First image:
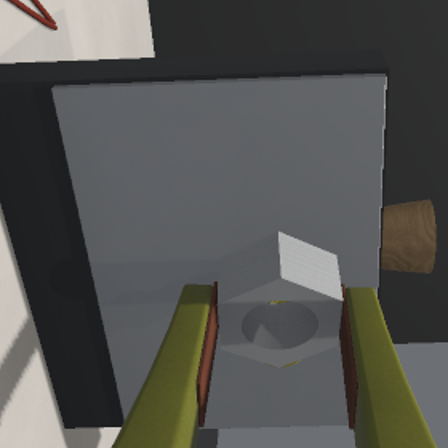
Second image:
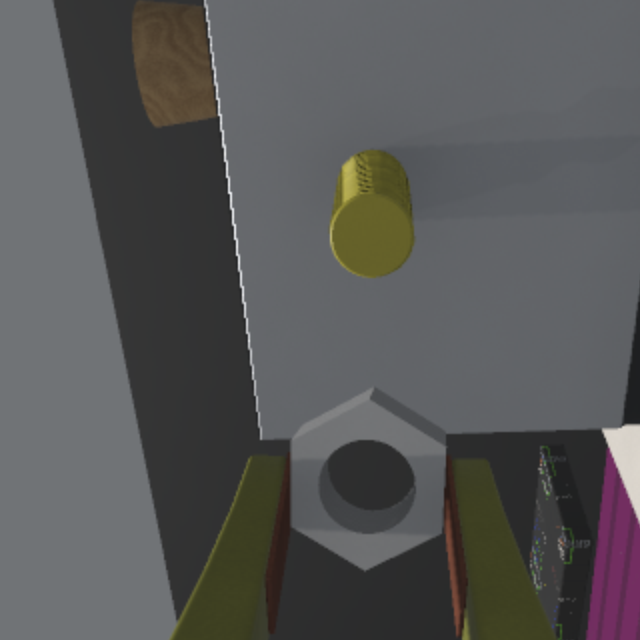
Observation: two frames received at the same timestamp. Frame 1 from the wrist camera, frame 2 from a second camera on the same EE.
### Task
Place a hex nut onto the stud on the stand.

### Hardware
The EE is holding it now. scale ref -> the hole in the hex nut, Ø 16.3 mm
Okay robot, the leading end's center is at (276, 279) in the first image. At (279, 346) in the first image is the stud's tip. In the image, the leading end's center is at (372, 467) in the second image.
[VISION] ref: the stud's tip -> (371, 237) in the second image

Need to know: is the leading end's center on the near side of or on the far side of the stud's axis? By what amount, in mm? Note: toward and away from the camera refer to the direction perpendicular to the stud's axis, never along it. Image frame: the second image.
35 mm to the far side
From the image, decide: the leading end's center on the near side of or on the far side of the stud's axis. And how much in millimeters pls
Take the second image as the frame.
35 mm to the far side
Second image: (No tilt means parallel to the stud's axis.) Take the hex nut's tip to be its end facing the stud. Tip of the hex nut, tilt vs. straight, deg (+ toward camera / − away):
-17°
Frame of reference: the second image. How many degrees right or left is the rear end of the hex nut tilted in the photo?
4° left.
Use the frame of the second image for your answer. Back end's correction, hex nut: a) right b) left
a
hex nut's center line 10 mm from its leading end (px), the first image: (279, 313)
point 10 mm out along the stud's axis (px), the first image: (279, 368)
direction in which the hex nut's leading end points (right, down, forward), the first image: [-0.06, -0.77, 0.64]
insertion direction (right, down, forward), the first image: [0.00, -0.55, 0.84]
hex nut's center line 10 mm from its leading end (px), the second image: (368, 481)
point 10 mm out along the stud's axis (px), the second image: (371, 254)
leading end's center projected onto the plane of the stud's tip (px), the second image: (373, 409)
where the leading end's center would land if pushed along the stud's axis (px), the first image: (278, 233)
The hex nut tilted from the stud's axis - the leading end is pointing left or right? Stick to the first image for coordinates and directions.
left
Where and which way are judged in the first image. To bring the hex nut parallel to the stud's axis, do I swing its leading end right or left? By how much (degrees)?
4° right
